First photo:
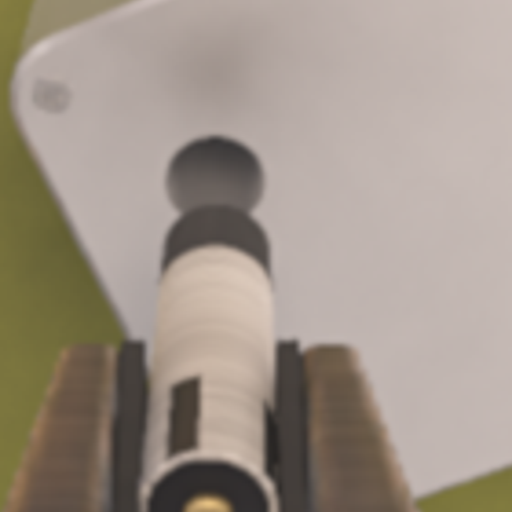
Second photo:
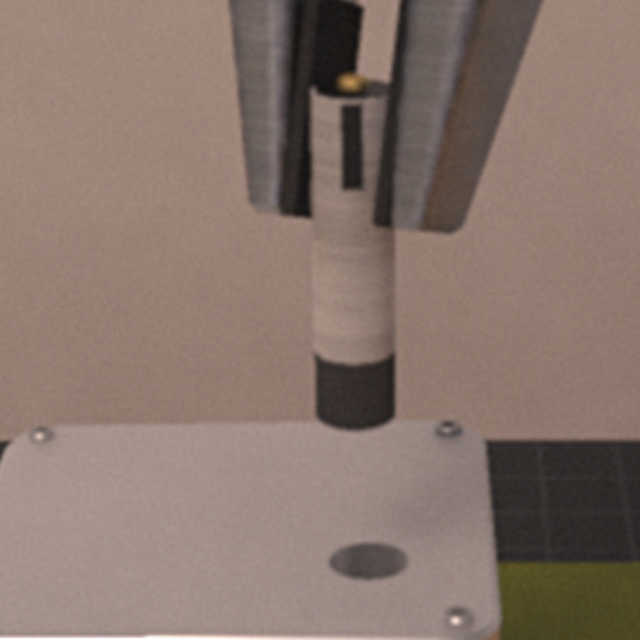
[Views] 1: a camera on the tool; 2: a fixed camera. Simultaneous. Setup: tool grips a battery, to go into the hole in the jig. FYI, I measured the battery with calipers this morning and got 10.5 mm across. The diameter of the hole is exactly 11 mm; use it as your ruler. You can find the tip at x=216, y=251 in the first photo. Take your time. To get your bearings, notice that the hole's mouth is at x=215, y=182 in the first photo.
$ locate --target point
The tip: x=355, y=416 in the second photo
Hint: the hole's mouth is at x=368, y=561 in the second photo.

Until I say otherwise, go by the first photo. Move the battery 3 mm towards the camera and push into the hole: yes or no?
No. That move goes the wrong way. Shift the battery 3 mm away from the camera. Then guide it straight in.
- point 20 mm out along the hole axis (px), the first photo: x=215, y=264
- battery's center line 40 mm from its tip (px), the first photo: x=209, y=482
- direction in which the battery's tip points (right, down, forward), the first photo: [0.03, -0.43, 0.90]
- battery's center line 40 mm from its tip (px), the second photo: x=353, y=120
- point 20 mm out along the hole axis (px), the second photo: x=365, y=427
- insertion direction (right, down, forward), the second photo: [0.06, 0.91, 0.40]
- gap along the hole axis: 23 mm
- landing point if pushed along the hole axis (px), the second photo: x=359, y=570
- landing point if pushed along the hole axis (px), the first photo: x=215, y=158
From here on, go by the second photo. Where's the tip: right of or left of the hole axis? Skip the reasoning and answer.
left
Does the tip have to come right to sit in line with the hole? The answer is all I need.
yes
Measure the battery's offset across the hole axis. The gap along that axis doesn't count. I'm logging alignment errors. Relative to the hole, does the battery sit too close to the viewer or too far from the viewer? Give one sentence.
It sits too close to the viewer.
